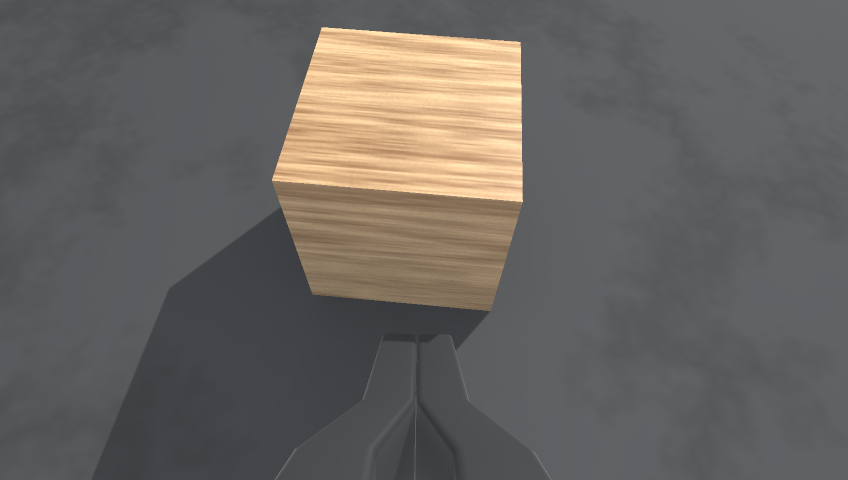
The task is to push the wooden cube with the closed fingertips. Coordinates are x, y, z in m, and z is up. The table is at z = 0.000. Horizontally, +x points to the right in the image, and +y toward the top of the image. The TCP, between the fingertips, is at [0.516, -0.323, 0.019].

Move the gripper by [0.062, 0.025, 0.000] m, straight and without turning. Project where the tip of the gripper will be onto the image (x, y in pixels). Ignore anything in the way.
[674, 270]

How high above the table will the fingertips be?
0.019 m

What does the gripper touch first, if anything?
Nothing

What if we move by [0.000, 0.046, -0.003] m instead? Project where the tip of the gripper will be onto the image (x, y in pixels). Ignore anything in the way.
[417, 206]
